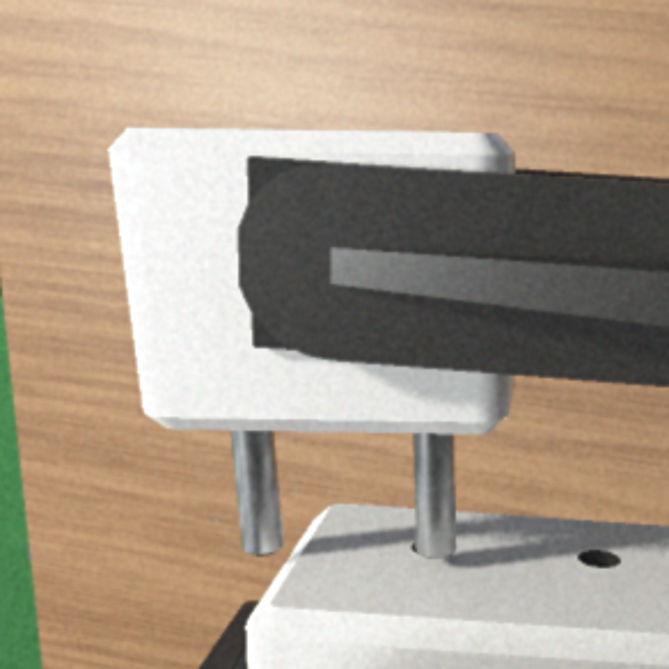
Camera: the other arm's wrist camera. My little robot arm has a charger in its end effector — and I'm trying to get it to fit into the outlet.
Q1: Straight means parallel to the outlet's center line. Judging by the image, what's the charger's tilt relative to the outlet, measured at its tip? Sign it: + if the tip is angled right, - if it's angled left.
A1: 3°
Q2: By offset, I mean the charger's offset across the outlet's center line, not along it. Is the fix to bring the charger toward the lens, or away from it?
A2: Away from the lens, 2 mm.
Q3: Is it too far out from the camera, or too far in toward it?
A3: Too far in toward the camera, 2 mm.
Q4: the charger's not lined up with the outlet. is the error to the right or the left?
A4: to the left
